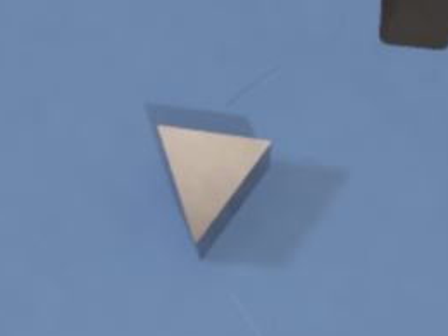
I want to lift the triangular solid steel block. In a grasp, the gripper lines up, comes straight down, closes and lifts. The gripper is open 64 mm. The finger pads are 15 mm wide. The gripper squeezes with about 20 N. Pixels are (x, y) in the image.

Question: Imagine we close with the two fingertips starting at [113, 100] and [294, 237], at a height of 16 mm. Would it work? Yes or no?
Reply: Yes
